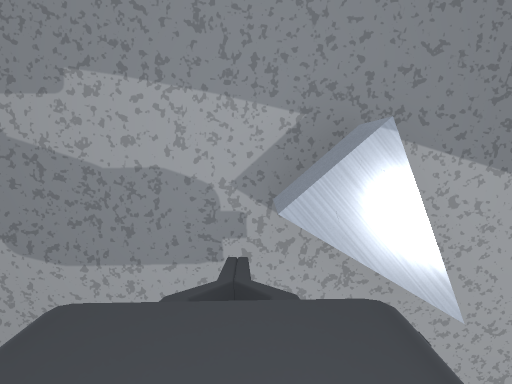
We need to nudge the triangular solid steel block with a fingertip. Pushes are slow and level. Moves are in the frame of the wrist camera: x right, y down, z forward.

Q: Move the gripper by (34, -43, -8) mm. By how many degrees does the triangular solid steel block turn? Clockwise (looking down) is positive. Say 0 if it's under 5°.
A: 30

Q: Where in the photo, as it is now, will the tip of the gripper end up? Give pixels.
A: (310, 185)

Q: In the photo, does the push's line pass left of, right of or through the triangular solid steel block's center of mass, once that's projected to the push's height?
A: Left of it

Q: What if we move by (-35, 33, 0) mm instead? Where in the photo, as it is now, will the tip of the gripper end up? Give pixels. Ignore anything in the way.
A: (168, 339)
